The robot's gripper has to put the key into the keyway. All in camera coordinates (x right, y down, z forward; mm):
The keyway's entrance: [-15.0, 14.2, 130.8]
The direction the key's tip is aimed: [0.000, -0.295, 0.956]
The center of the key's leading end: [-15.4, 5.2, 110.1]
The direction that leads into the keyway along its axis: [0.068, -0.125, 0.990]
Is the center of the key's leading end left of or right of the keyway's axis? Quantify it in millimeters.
Right, 0.9 mm

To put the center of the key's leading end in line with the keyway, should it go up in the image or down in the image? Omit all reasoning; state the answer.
Down

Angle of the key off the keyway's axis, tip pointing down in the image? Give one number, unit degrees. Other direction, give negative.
-10

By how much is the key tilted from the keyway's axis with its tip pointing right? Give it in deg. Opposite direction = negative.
-4
